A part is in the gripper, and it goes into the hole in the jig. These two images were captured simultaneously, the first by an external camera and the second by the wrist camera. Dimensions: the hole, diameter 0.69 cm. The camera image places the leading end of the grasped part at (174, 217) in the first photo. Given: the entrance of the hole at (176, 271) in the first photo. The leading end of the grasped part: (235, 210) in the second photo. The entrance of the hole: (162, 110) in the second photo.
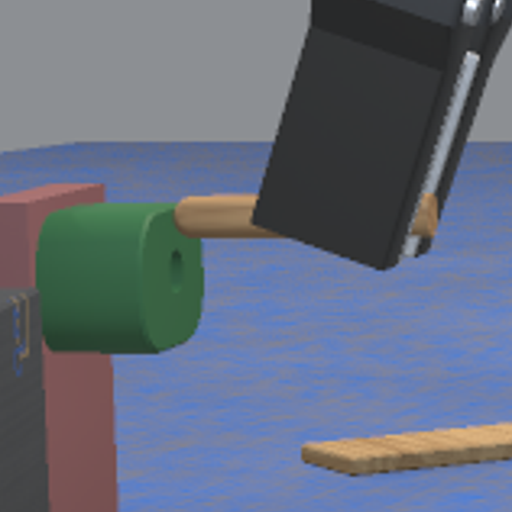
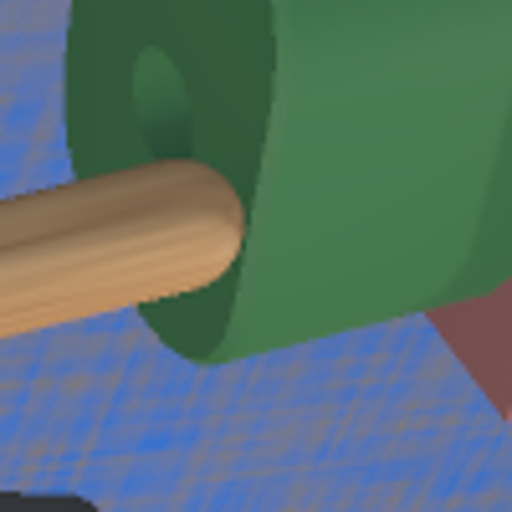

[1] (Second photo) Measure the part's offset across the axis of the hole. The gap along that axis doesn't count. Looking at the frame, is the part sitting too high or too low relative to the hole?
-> Too low

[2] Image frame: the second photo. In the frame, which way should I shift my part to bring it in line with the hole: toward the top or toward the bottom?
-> top

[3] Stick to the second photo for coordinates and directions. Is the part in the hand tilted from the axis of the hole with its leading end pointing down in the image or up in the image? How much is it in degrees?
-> 0°

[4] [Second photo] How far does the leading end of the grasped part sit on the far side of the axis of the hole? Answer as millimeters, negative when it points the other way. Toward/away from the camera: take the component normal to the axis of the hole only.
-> -6.3

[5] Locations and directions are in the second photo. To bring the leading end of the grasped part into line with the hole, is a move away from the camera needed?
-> yes

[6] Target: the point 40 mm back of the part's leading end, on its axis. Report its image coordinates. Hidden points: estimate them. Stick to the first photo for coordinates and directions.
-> (423, 214)

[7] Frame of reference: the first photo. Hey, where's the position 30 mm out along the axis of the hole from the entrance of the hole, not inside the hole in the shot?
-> (361, 270)

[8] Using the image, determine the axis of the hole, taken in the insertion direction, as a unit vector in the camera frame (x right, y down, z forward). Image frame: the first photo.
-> [-0.96, -0.01, 0.29]

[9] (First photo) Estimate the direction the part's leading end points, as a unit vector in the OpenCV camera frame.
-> [-0.96, -0.01, 0.29]

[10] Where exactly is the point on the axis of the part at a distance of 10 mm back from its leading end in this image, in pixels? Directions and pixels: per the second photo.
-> (54, 255)

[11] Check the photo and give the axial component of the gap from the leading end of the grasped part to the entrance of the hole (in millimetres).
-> 0.2 mm

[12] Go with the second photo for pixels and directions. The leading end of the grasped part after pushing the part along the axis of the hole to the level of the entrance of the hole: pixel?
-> (237, 209)

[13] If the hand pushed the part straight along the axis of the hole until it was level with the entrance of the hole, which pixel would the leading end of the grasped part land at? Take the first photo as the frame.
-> (173, 217)

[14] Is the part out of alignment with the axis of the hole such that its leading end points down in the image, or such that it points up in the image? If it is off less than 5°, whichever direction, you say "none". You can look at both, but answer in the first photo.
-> none
